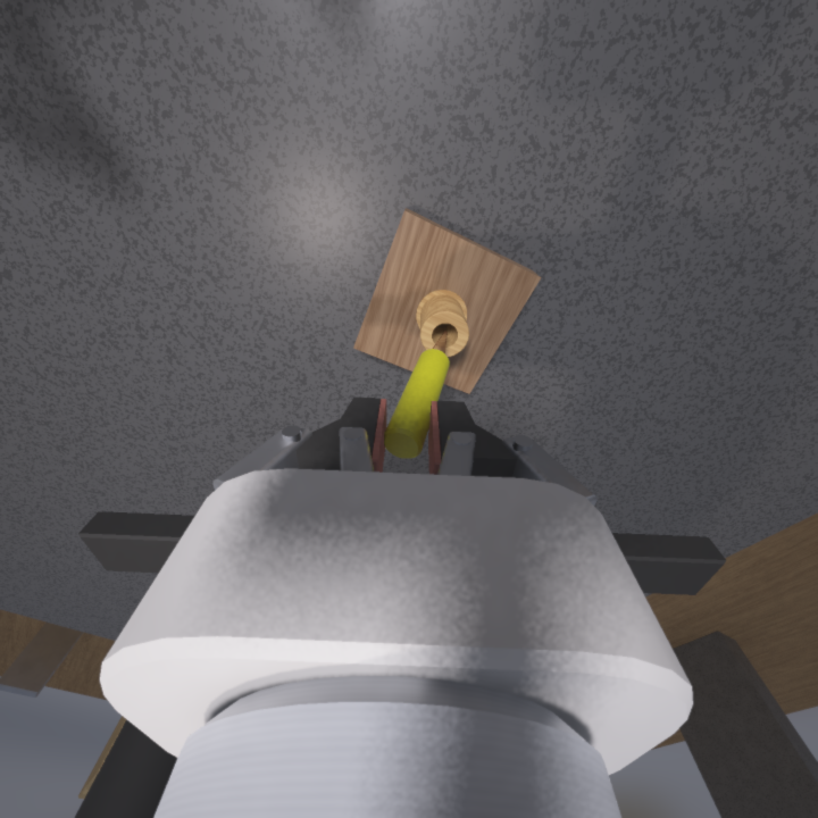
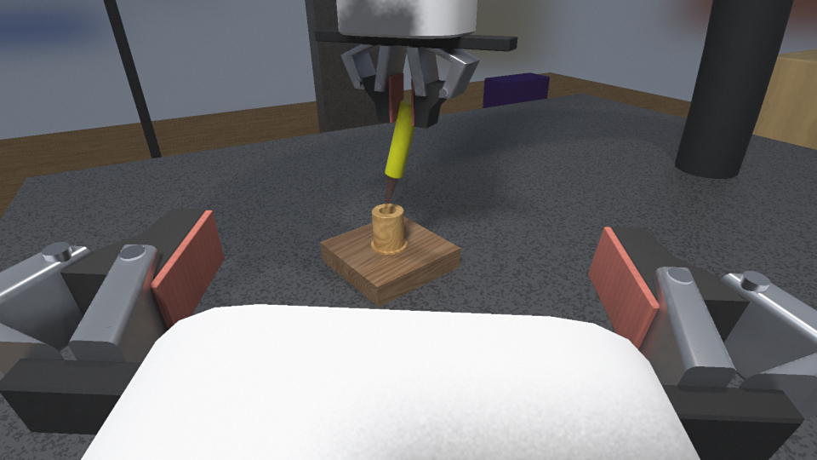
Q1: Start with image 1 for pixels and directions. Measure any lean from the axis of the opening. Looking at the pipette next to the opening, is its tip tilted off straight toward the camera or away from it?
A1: Its tip is tilted off toward the camera.

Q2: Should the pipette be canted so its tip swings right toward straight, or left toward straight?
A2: Left

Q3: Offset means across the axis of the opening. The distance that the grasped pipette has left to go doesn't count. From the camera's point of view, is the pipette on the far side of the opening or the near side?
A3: The near side

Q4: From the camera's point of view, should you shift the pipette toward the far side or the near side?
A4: The far side
